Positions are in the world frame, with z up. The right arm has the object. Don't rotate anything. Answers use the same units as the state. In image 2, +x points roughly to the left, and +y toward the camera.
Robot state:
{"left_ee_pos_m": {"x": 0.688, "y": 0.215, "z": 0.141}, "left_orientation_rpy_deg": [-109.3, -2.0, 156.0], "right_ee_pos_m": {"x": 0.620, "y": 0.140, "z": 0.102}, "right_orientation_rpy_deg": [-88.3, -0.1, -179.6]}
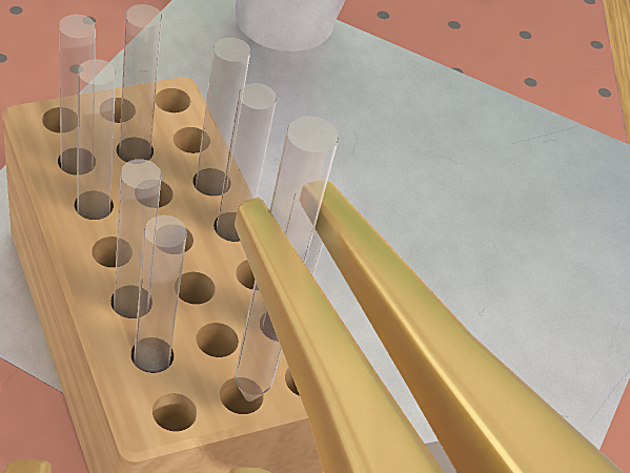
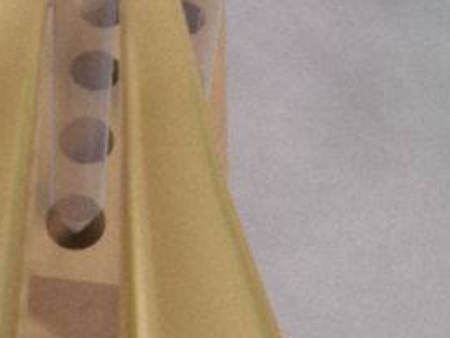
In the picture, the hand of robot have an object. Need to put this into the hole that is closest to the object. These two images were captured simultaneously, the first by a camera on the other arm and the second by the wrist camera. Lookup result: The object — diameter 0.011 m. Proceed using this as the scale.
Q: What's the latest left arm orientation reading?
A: [-109.3, -2.0, 156.0]
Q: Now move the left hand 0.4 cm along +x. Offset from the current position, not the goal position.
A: {"x": 0.004, "y": 0.000, "z": 0.000}
